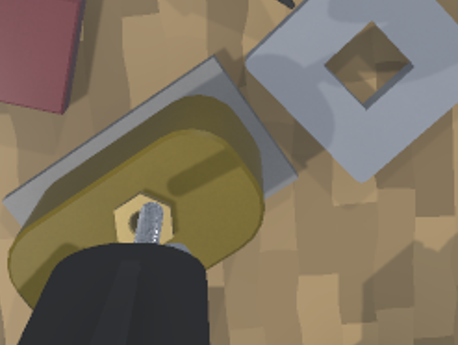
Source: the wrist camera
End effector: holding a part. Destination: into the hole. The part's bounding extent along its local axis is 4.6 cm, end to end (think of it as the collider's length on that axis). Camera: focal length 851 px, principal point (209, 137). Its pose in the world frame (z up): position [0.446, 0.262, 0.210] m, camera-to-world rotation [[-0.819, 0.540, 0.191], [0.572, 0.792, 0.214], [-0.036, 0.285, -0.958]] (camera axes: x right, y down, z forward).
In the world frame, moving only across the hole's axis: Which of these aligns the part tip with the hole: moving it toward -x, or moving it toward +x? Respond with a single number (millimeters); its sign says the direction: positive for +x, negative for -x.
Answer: +5.1

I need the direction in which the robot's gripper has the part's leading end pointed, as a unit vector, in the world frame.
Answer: [0.02, -0.02, -1.00]

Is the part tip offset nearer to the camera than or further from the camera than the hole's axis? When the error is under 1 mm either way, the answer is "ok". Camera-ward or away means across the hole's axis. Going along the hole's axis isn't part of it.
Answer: nearer

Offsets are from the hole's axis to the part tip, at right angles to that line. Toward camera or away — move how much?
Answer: 5.8 mm away from the camera.

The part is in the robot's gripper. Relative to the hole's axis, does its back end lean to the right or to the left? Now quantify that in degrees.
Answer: 1.9° right

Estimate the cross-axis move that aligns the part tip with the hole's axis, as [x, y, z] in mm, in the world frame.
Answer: [5.1, 2.9, 0.0]

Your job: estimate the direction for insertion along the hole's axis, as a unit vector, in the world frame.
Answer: [0.00, 0.00, -1.00]
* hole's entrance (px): (143, 224)
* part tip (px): (152, 212)
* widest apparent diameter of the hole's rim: 27 px
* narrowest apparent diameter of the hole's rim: 25 px
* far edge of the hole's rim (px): (140, 236)
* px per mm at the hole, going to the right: 4.6
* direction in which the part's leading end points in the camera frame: [0.00, -0.29, 0.96]
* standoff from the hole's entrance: 6.1 mm
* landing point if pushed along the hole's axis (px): (154, 201)
